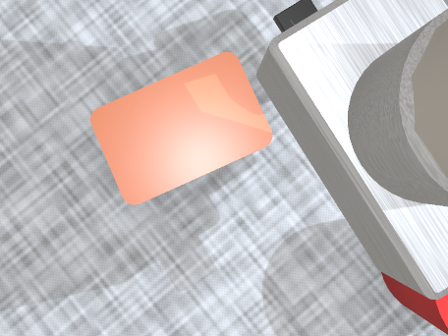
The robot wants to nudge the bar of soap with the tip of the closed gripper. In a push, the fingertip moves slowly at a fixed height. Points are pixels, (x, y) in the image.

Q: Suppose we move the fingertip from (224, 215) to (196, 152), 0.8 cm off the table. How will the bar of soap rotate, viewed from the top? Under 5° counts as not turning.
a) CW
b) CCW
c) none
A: c
